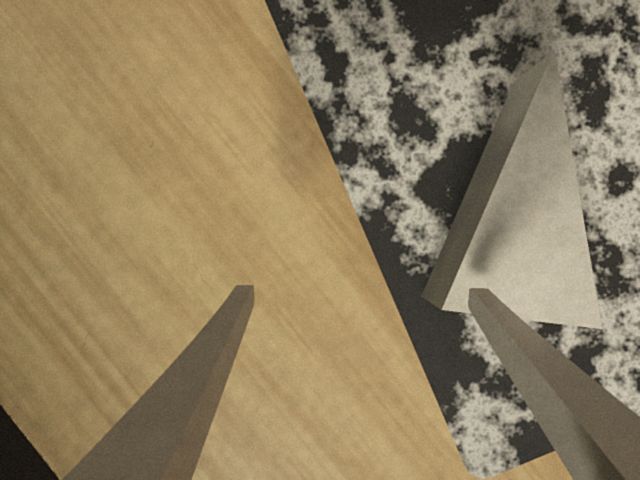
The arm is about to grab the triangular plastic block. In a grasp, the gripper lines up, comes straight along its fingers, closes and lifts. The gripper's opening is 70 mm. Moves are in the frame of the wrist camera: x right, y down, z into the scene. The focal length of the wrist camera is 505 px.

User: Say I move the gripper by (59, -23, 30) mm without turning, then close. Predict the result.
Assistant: It's held firmly, and lifts cleanly.
